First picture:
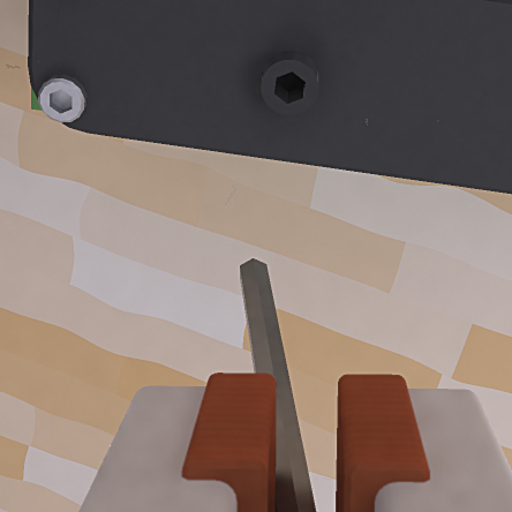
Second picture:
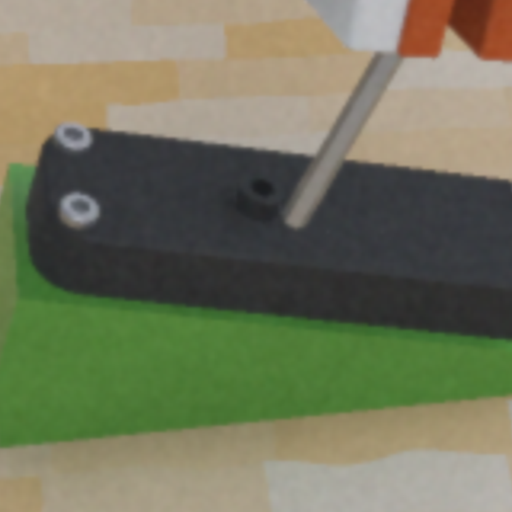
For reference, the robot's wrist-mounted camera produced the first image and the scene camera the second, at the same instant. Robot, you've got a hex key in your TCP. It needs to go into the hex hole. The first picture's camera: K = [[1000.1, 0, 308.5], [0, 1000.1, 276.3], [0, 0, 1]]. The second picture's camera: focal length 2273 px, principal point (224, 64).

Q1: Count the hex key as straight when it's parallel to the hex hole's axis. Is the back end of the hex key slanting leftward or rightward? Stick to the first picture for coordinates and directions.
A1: It slants rightward.
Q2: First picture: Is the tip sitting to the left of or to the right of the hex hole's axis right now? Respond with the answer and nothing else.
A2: Left
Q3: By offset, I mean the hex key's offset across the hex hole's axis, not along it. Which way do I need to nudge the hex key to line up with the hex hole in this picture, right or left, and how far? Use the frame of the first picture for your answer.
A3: Right, 2.6 mm
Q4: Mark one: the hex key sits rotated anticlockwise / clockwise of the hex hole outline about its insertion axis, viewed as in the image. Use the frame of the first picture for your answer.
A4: anticlockwise
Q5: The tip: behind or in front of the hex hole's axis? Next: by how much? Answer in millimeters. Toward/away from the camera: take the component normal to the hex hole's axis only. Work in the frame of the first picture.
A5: Behind, 22.4 mm
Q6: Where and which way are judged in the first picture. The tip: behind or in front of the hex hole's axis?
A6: Behind
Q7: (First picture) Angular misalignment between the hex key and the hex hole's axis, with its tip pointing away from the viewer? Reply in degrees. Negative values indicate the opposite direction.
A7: 0
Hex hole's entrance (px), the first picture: (289, 87)
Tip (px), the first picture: (253, 270)
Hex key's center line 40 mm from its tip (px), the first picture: (286, 458)
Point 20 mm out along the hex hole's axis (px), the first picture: (285, 140)
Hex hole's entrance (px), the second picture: (263, 188)
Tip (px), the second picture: (293, 220)
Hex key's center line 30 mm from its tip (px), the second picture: (372, 84)
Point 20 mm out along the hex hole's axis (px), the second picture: (294, 101)
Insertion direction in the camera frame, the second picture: [-0.26, 0.76, 0.60]
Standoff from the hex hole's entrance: 13.5 mm
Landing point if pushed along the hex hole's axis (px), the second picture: (270, 279)
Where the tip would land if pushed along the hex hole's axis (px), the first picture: (258, 227)
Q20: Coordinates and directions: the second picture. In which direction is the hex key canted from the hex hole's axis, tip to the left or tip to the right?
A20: Left
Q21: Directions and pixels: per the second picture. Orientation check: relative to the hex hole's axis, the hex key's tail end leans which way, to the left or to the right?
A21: Right
